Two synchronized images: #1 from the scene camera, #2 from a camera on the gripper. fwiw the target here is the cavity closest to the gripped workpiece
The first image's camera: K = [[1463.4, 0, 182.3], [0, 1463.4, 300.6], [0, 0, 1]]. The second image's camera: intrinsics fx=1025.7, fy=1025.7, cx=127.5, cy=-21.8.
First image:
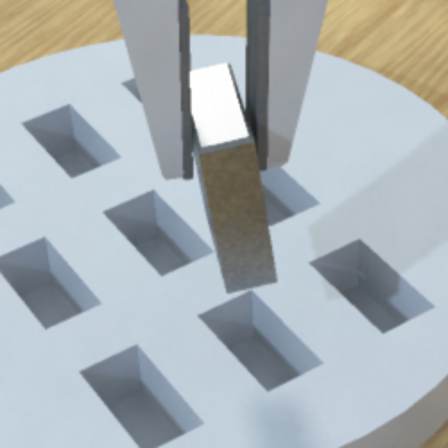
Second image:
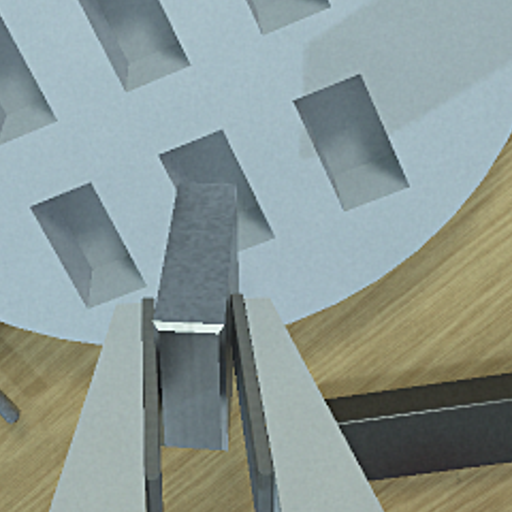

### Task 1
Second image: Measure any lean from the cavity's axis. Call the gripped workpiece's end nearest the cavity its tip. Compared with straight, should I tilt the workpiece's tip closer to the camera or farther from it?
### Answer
Farther from the camera.
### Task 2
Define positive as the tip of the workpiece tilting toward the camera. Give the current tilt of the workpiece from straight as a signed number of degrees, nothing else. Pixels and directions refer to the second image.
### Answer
2.3
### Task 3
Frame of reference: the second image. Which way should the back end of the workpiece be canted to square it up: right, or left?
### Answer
It should be canted right.
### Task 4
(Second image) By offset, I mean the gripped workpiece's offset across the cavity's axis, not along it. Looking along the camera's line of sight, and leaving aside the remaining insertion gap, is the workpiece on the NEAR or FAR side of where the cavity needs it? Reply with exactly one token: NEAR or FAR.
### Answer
NEAR
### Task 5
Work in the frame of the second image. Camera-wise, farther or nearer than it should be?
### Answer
Nearer
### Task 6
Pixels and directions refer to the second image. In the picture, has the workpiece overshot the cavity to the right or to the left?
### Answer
It has overshot to the left.
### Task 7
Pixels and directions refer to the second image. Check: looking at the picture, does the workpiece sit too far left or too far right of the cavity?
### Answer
Too far left
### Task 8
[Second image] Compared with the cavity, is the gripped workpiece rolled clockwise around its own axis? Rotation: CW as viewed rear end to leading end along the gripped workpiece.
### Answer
Yes
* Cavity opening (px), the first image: (259, 339)
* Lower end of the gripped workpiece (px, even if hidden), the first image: (241, 250)
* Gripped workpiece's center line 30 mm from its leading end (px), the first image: (220, 139)
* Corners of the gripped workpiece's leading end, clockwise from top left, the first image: (211, 219), (251, 210), (273, 283), (230, 293)
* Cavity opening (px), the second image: (217, 196)
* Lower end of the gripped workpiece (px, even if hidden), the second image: (209, 236)
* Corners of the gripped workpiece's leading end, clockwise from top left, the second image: (183, 184), (232, 185), (234, 286), (188, 284)
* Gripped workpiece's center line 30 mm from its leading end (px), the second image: (195, 350)
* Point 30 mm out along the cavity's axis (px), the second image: (224, 285)
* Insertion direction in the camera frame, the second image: [0.04, -0.32, 0.95]
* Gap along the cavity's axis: 21.5 mm
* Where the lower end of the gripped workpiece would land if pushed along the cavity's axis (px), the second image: (205, 177)
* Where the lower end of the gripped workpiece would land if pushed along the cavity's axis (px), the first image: (244, 325)
